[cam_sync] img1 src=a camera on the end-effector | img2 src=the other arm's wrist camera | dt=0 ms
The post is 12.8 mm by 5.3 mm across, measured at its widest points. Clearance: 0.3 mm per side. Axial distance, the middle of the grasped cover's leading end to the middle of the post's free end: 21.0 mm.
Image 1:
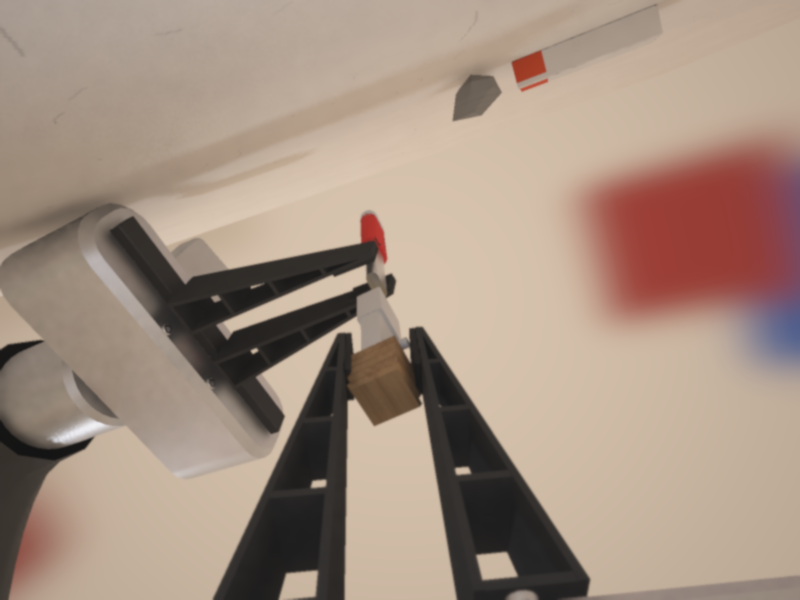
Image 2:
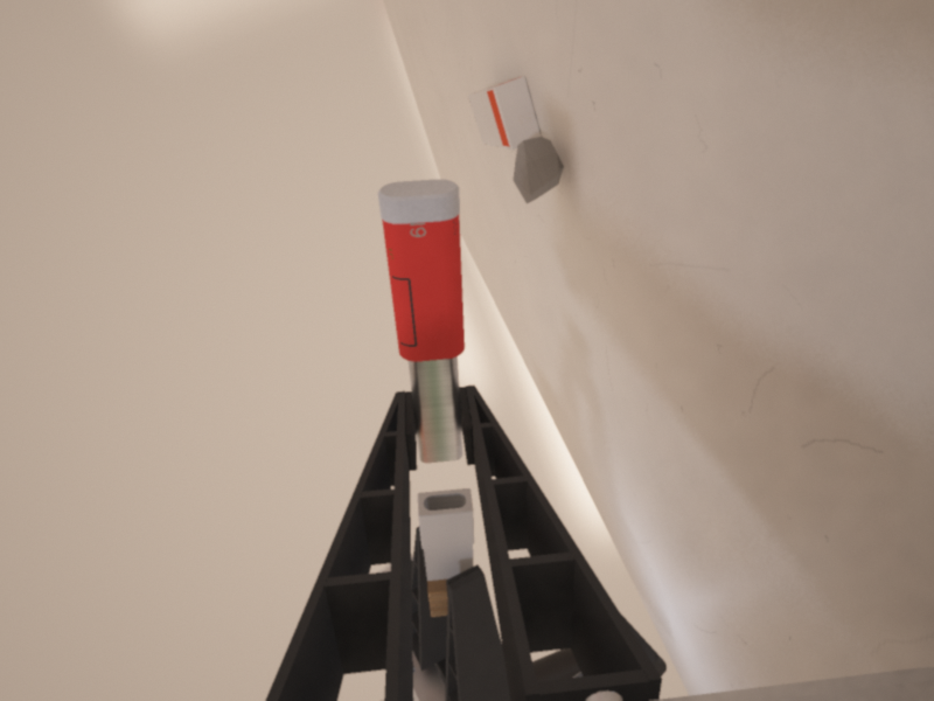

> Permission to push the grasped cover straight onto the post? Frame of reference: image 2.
Yes. It's lined up and straight, so guide it straight on.
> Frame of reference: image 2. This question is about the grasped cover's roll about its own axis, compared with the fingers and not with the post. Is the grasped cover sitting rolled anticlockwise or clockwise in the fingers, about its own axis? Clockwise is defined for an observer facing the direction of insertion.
anticlockwise
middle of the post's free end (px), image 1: [376, 285]
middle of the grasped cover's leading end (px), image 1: [378, 309]
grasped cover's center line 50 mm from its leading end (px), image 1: [384, 390]
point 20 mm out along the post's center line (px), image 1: [378, 308]
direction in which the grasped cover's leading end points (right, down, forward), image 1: [-0.08, -0.45, 0.89]
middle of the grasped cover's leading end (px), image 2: [444, 501]
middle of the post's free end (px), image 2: [441, 455]
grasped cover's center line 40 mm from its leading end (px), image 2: [450, 574]
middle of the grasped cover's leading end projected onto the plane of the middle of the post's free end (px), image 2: [441, 455]
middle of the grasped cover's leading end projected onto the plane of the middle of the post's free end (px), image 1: [376, 286]
